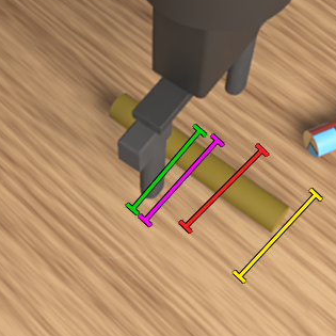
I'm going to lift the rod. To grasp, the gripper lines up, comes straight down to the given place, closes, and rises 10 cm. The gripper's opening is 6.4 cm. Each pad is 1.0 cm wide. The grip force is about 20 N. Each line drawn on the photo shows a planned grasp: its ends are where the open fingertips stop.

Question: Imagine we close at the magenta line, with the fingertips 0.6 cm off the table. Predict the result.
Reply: It's held firmly, and lifts cleanly.
